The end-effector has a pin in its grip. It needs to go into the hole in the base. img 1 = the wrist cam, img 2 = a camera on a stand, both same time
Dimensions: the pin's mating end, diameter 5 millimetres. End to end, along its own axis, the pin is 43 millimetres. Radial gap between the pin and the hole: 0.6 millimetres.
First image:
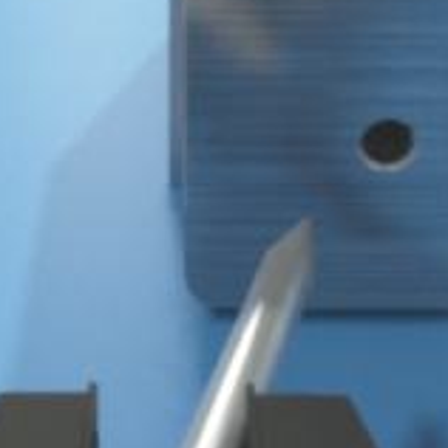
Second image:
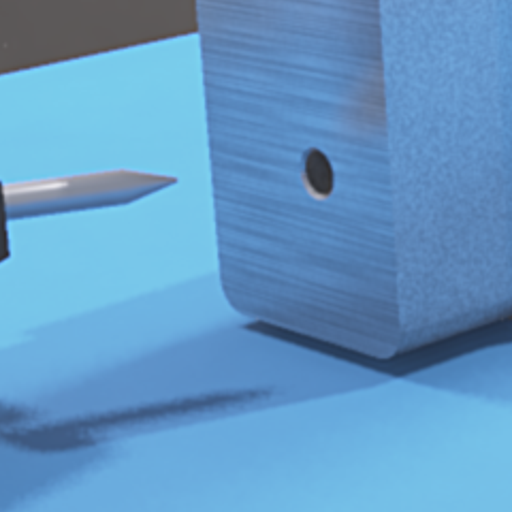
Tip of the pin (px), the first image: (307, 221)
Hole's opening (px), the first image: (388, 145)
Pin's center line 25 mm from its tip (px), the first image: (233, 407)
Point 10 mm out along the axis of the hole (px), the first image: (408, 199)
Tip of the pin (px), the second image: (177, 179)
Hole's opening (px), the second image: (316, 173)
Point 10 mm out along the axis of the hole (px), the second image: (258, 191)
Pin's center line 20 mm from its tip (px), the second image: (33, 199)
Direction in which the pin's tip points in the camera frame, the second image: [0.98, -0.15, 0.14]
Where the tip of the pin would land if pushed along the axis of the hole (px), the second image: (262, 154)
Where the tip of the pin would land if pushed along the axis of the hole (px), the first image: (290, 138)
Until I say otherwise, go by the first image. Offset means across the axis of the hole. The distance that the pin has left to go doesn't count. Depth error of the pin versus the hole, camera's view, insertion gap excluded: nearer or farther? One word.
nearer
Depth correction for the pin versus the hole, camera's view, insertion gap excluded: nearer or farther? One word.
farther
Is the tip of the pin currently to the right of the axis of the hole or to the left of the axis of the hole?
Left
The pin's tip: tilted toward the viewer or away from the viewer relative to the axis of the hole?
Away
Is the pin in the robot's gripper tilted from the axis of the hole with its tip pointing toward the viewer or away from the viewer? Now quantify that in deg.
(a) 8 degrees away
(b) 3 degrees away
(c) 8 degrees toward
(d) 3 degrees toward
a
